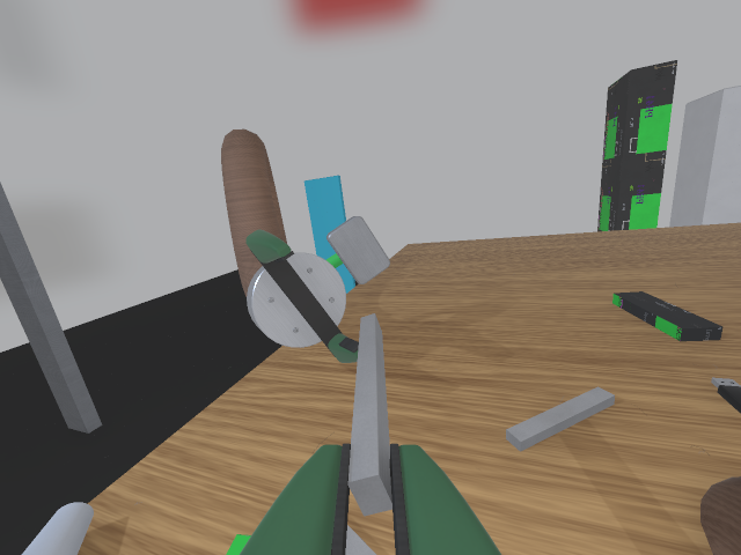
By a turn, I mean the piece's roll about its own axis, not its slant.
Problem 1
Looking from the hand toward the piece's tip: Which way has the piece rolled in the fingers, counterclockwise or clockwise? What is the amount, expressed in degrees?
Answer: Counterclockwise, 19°

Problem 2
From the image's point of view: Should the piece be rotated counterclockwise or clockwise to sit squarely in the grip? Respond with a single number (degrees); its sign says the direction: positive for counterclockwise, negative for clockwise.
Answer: -19

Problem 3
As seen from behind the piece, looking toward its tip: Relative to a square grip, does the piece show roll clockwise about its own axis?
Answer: No

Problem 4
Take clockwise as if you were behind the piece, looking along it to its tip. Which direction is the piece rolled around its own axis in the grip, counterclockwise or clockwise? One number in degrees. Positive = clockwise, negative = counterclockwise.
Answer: -19
